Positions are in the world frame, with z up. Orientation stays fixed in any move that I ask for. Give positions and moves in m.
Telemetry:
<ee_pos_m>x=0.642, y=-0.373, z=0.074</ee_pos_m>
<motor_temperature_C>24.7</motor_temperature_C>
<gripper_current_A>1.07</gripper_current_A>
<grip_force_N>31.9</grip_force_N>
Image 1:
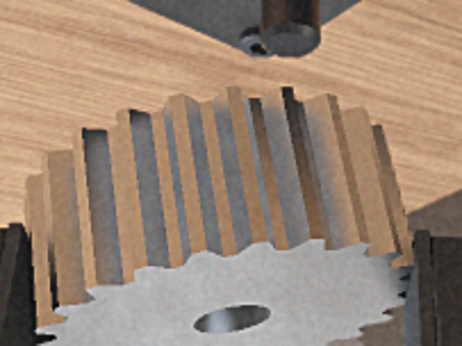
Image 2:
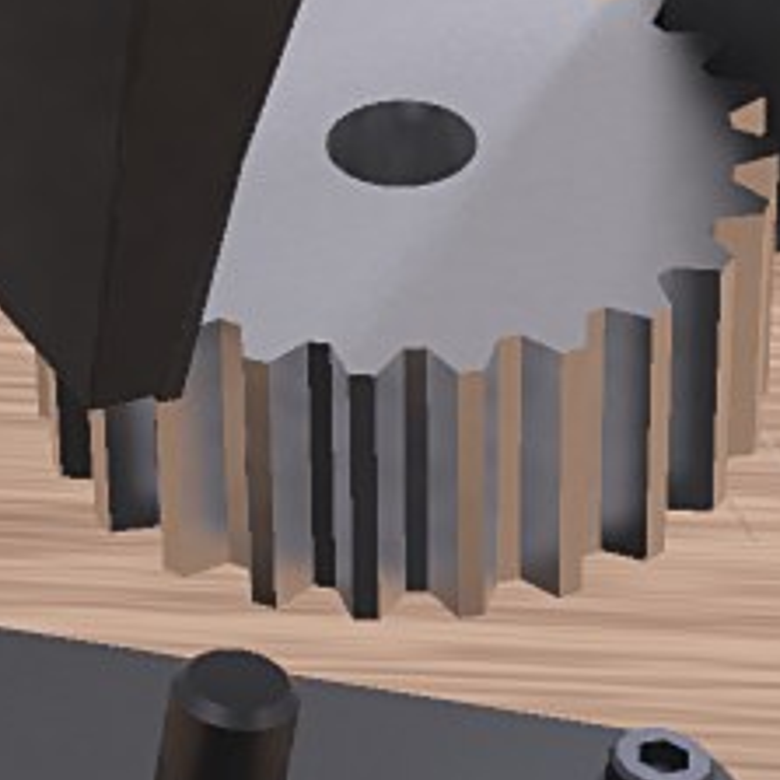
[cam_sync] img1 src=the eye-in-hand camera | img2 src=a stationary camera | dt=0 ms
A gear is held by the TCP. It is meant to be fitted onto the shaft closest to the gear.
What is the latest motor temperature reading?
24.7 C
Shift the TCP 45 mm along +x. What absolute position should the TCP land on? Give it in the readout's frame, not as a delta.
x=0.687, y=-0.373, z=0.074
